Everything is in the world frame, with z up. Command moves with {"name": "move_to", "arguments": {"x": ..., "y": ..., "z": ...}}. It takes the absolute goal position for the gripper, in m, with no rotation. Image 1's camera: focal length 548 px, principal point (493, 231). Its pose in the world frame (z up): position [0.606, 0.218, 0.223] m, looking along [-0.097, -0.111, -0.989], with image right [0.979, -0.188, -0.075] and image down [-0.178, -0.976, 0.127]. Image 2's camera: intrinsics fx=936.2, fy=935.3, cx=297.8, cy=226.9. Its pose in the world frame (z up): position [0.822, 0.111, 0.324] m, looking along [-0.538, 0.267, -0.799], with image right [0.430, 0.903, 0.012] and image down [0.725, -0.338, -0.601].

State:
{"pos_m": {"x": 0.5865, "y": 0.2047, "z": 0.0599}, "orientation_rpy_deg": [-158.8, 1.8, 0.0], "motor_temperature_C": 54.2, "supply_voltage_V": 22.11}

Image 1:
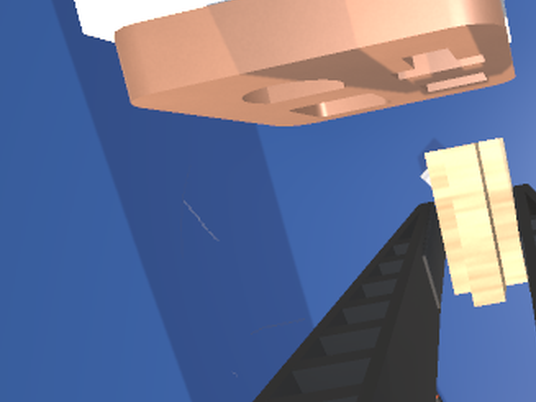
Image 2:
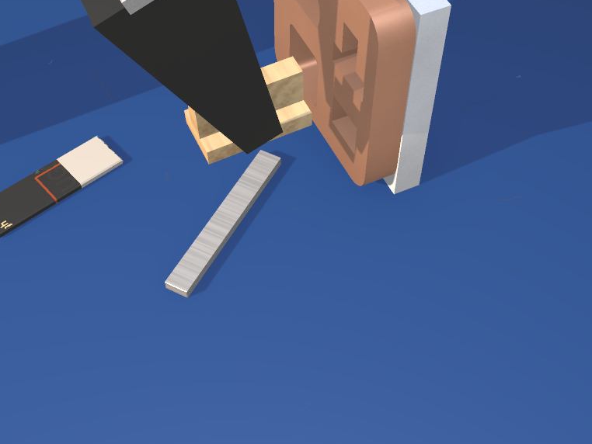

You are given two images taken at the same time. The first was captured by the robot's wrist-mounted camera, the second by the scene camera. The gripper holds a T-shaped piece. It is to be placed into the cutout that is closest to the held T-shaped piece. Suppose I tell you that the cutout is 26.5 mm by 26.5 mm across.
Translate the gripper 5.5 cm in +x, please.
{"name": "move_to", "arguments": {"x": 0.6415, "y": 0.2047, "z": 0.0599}}
